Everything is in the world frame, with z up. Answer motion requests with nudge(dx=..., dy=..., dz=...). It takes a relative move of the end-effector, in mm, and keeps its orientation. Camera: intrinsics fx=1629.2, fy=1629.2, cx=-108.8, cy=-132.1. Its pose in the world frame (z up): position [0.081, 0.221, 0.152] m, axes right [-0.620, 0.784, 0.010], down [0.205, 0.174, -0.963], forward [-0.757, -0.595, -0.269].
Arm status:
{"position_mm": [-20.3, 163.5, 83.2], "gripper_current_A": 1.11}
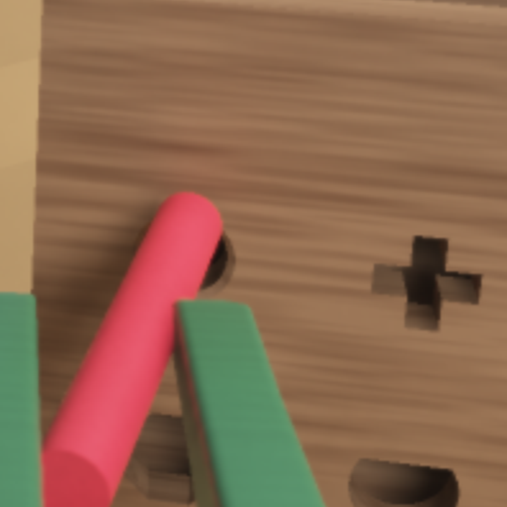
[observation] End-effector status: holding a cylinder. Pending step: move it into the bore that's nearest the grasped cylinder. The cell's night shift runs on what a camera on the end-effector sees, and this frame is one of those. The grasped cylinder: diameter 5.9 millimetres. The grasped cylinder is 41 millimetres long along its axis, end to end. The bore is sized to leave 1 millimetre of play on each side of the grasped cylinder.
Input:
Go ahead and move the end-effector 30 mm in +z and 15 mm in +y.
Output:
nudge(dx=0.0, dy=15.0, dz=30.0)
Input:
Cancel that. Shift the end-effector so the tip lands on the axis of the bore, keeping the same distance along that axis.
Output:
nudge(dx=0.1, dy=-0.3, dz=-3.9)
